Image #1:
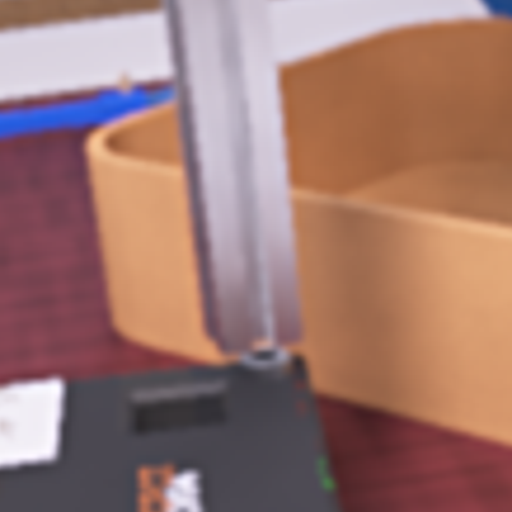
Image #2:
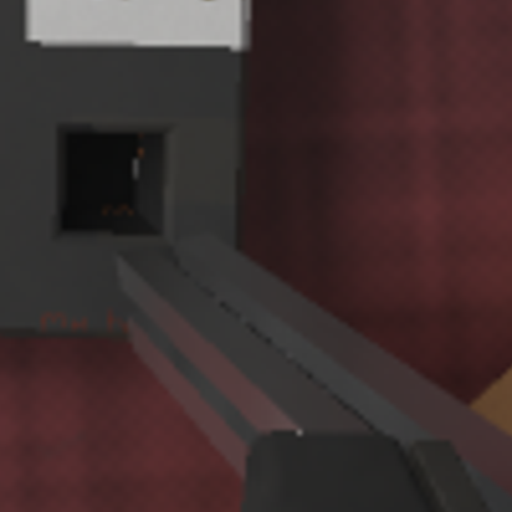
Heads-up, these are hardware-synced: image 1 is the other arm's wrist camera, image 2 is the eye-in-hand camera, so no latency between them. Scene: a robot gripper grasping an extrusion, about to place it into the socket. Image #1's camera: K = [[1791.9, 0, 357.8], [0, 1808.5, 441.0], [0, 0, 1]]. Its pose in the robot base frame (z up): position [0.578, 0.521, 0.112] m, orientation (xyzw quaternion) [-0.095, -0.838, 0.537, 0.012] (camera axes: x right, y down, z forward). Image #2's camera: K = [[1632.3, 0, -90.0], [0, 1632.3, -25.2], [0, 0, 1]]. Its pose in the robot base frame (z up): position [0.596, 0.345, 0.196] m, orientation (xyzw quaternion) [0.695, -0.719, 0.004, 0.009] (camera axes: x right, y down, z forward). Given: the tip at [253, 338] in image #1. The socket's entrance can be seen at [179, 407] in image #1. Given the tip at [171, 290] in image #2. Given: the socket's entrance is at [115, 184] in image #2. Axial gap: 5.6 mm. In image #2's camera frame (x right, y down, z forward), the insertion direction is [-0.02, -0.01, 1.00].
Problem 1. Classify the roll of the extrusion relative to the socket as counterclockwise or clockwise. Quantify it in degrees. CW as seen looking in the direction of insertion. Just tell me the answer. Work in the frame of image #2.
13° counterclockwise
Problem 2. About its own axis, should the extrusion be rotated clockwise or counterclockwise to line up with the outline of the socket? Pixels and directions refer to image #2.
clockwise
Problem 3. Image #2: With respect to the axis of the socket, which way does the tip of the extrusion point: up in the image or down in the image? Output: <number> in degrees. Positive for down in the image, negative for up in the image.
0
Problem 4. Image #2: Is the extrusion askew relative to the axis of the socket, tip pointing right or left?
left
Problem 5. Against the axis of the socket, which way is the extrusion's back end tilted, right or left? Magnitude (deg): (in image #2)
3° right
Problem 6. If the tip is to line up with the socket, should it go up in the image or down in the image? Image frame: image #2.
up
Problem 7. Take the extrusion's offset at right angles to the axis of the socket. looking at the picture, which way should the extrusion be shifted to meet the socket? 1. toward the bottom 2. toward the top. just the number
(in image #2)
2
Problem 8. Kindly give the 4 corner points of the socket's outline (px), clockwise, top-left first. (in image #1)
[134, 395], [221, 384], [225, 420], [134, 431]
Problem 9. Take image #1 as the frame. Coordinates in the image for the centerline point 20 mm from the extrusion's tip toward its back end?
[235, 178]
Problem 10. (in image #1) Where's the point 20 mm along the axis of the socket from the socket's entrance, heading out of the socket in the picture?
[157, 249]
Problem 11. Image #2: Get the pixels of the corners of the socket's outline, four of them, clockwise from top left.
[65, 131], [168, 134], [165, 236], [62, 234]
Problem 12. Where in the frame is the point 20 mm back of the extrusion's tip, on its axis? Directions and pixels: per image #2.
[221, 336]
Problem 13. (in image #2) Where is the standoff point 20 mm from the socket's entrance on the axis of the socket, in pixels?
[146, 213]
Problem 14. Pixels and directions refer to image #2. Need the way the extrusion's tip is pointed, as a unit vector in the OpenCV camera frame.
[-0.06, -0.01, 1.00]
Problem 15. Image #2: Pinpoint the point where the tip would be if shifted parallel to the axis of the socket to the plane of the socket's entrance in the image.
[162, 280]
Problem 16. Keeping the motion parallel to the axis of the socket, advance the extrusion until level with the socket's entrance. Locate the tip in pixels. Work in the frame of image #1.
[258, 381]
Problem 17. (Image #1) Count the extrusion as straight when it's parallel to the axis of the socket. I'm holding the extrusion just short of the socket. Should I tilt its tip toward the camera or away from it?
Away from the camera.
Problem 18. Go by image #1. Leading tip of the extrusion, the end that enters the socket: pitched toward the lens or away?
Toward the lens
